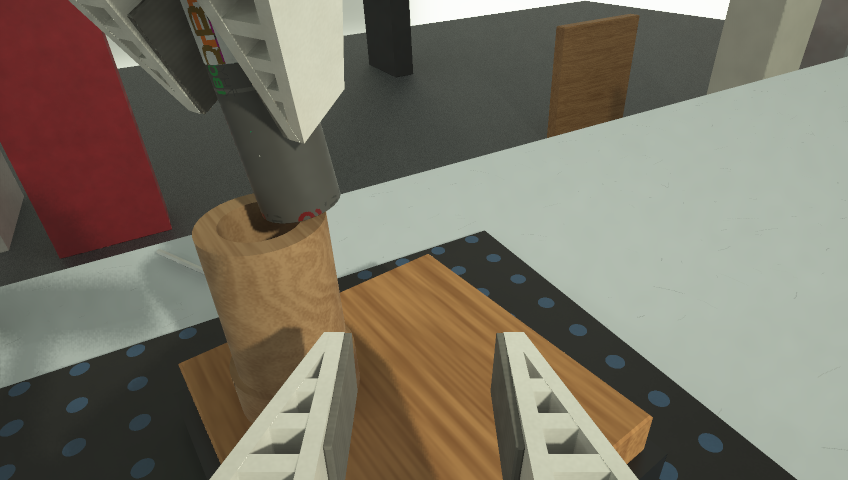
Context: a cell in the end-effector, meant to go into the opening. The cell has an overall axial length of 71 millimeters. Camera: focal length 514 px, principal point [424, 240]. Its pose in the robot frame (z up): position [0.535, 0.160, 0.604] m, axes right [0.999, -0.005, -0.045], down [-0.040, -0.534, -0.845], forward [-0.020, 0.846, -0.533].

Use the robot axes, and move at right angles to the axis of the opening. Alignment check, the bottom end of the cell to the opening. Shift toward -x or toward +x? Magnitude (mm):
-x, 10 mm
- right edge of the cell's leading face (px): [340, 192]

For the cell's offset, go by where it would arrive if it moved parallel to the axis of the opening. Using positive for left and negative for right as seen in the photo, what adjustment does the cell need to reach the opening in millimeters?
+11 mm

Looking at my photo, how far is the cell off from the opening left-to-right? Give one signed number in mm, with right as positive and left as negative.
+11 mm
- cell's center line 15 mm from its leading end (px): [284, 151]
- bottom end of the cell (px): [301, 203]

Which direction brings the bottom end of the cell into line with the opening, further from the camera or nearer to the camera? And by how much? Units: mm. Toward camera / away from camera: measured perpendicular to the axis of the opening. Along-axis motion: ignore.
nearer, 2 mm

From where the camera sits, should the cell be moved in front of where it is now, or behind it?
in front
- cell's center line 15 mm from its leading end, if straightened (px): [291, 150]

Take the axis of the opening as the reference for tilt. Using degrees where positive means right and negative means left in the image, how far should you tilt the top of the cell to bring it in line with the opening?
6°

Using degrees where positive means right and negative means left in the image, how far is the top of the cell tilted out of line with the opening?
-6°
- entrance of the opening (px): [260, 219]

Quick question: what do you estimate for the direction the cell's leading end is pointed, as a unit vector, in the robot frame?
[0.12, 0.00, -0.99]

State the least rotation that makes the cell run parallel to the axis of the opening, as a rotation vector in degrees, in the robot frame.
[0, 7, 0]
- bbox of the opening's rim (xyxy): [216, 200, 303, 242]
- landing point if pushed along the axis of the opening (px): [302, 207]
